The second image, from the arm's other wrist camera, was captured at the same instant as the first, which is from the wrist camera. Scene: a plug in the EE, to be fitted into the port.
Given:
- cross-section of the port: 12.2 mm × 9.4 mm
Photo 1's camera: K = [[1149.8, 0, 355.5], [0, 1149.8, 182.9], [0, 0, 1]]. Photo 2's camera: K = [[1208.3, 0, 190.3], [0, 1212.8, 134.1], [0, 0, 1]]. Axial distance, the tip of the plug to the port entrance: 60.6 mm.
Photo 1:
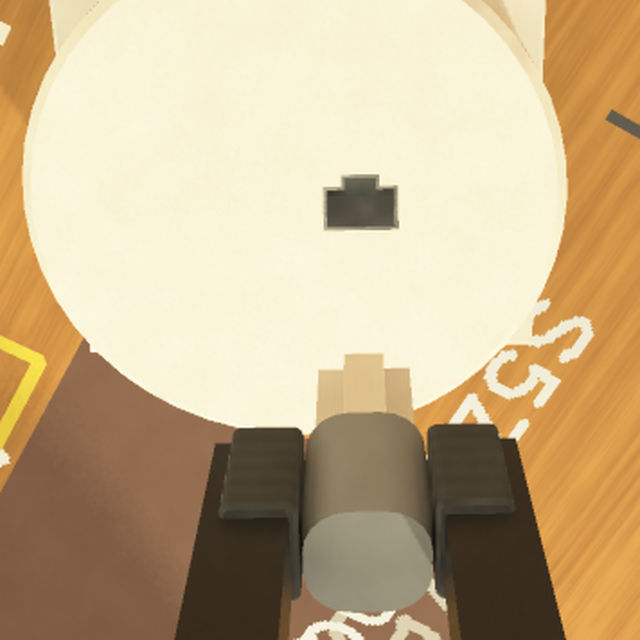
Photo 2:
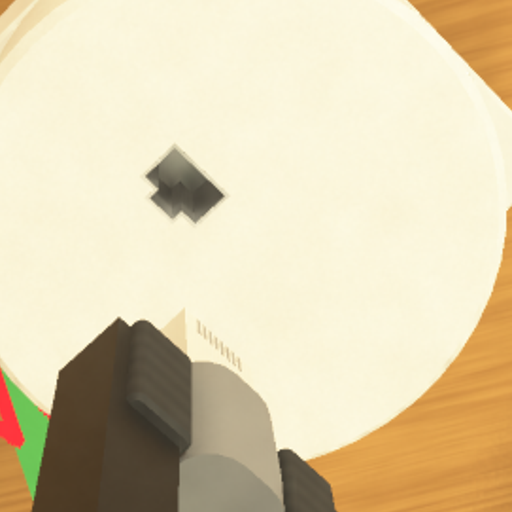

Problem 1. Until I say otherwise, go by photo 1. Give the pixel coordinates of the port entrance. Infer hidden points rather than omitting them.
(360, 208)
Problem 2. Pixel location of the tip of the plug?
(364, 389)
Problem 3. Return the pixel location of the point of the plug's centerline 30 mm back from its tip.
(367, 542)
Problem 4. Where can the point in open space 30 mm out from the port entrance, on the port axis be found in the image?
(362, 283)
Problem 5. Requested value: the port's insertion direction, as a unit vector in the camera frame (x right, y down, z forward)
[0.00, -0.36, 0.93]
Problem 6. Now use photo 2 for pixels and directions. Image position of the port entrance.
(185, 186)
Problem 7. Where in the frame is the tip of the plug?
(198, 354)
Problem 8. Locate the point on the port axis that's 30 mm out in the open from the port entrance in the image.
(190, 256)
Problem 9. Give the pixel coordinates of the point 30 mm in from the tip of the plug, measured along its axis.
(209, 498)
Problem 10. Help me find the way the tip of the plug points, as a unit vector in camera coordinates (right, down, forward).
[-0.03, -0.30, 0.95]
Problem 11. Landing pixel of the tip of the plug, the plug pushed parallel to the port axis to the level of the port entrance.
(185, 185)
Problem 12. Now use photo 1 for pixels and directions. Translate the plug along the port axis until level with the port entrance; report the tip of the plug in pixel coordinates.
(360, 209)
